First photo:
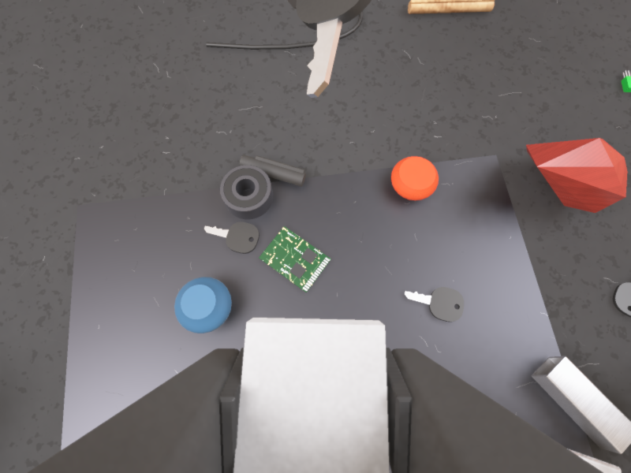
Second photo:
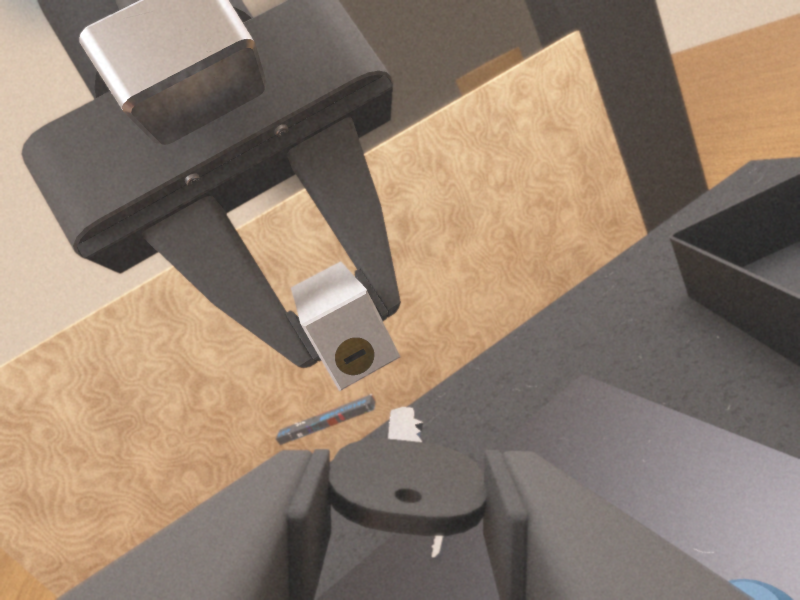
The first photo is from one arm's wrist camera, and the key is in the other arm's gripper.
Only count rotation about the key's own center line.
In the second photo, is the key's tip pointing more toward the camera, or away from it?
away
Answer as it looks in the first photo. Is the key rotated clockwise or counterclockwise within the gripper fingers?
counterclockwise
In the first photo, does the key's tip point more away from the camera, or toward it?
toward
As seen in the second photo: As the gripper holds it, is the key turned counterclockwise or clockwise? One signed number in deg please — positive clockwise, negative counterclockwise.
6
